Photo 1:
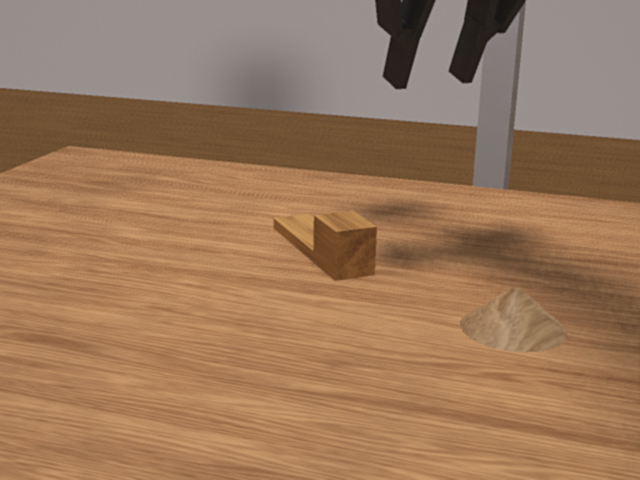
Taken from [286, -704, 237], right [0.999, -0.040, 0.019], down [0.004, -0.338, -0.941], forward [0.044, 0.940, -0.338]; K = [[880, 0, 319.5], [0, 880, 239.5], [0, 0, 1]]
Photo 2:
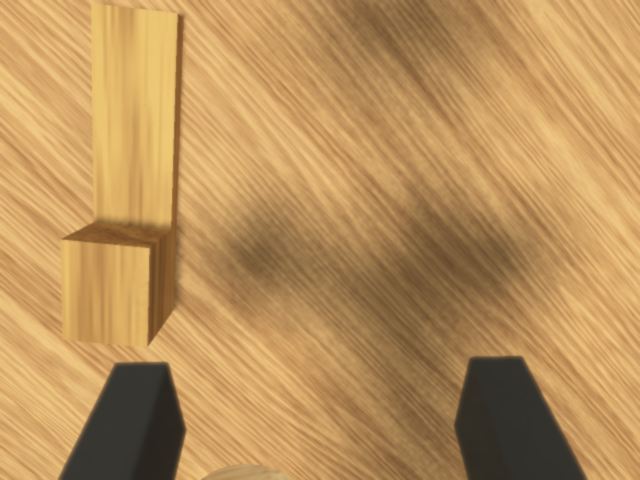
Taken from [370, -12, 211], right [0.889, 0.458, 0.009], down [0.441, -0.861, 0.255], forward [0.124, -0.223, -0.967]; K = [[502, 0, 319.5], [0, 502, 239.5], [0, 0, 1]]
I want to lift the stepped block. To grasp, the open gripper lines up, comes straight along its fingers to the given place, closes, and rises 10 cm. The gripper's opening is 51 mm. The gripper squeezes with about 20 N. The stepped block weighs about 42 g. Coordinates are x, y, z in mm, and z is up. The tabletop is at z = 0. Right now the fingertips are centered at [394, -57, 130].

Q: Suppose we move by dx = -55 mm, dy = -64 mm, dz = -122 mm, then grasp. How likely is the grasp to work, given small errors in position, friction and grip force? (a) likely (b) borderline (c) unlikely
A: a

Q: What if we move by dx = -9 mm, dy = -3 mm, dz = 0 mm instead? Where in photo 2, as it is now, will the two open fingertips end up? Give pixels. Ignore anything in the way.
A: [123, 392] and [407, 387]

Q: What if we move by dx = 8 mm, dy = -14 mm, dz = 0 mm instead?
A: [186, 472] and [457, 468]

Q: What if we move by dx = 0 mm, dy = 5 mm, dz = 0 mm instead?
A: [190, 375] and [476, 370]

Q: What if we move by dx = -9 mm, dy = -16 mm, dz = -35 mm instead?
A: [157, 359] and [360, 355]

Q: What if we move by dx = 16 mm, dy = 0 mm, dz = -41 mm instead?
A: [276, 335] and [469, 332]

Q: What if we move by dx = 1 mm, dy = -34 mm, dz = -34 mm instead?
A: [166, 429] and [361, 425]
